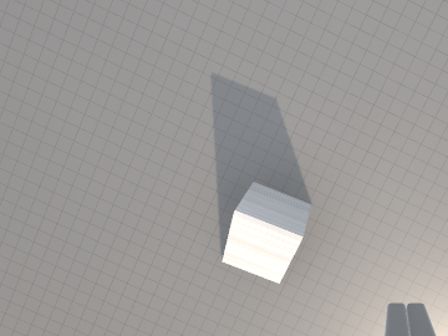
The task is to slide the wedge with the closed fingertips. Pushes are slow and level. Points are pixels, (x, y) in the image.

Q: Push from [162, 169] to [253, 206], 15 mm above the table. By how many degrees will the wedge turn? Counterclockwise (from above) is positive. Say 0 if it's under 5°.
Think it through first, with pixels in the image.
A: In the image, it goes mostly right.
The center of mass is at [266, 231].
The push's line passes above the center of mass.
Pushing right, above the center of mass, turns it clockwise.
Answer: -13
